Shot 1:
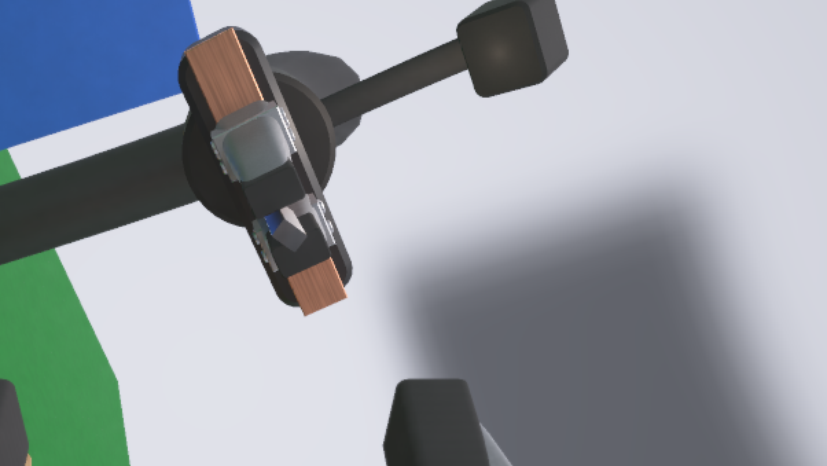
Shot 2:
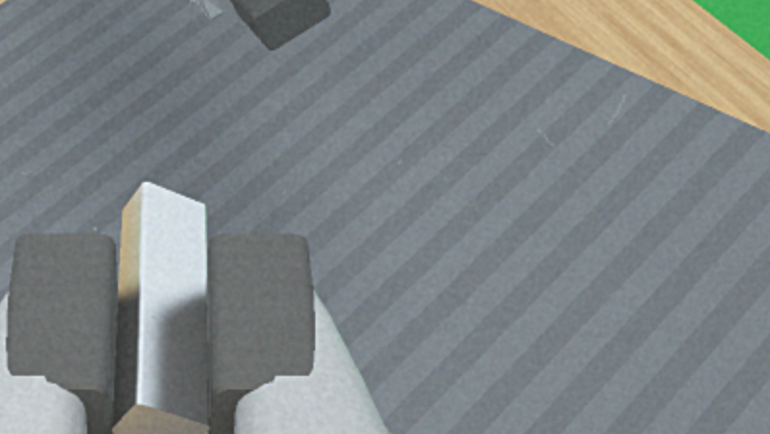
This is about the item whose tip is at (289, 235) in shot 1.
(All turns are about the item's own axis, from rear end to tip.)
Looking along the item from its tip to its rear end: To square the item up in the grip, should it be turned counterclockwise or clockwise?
Clockwise

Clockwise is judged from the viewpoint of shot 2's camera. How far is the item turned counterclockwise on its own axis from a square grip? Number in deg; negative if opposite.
-29

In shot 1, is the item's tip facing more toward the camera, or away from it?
Toward
